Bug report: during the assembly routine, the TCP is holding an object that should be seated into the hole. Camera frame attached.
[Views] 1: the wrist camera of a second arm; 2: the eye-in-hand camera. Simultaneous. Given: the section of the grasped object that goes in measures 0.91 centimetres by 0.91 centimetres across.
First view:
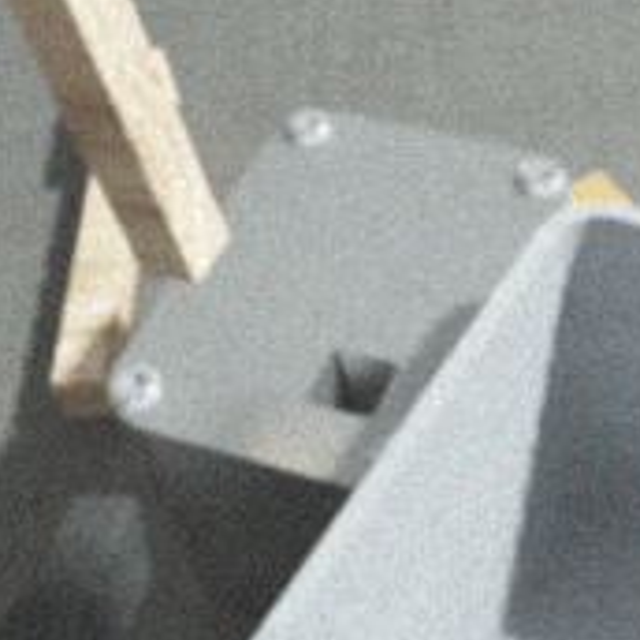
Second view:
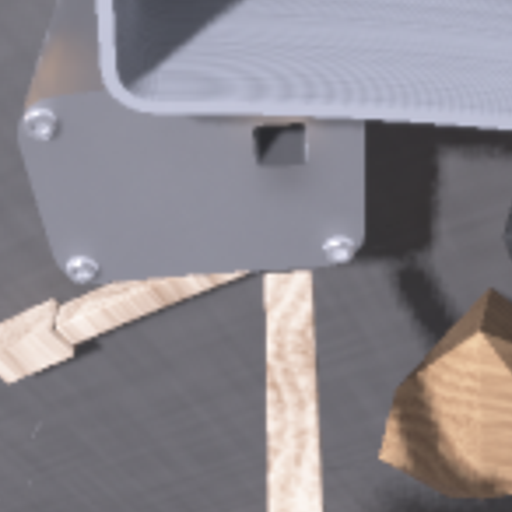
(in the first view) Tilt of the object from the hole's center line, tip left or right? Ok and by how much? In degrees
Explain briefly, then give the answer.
Tip at [184, 254]
30 mm back along its center line: [97, 64]
If it were straight, that would be at [117, 68]
The difference has a component of 18.0 px left
At about 8.88 px/mm, that's 18.0 / 8.88 = 2.0 mm
Its back end leans asin(2.0 / 30) = 4° that way, so its tip points right
Answer: 4° right
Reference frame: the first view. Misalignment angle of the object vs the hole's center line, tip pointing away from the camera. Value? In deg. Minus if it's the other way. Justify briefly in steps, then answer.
If it were straight, the object would be seen about 47° from end-on
It's seen about 51° from end-on
Its back end leans 51 - 47 = 4° away from the camera, so its tip points toward the camera
Answer: -4
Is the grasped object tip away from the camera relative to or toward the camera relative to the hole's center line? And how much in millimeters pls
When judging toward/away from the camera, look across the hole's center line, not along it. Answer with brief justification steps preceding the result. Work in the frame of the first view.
The first view: tip at [184, 254], hole at [352, 382]
The second view: tip at [289, 287], hole at [280, 145]
Let g be the gap along the axis, d the offset away from the first view's camera, and s the offset to the right in the first view
s ≈ -16.3 mm
In the first view it looks 21.5 mm out along the axis: 0.65 g + 0.76 d + 0.05 s = 21.5
In the second view it looks 0.9 mm across the axis (right is positive): -0.75 d - 0.66 s = 0.9
Solving: g = 19.0 mm, d = 13.1 mm
Answer: 13.1 mm away
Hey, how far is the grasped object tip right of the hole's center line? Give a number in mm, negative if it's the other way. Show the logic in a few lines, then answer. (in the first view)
Tip at [184, 254], hole at [352, 382]
Gap along the axis ≈ 18.9 mm
Pushed straight in, it lands at [218, 348]
Its miss has a component of 118.1 px left
Scale that way ≈ 7.25 px/mm
Offset = 118.1 / 7.25 = 16.3 mm
Answer: -16.3
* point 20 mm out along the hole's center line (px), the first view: [326, 282]
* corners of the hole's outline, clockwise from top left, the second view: [252, 126], [306, 122], [308, 164], [256, 167]
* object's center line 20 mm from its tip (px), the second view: [292, 370]
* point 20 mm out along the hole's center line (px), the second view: [282, 210]
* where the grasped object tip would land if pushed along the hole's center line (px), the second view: [287, 225]
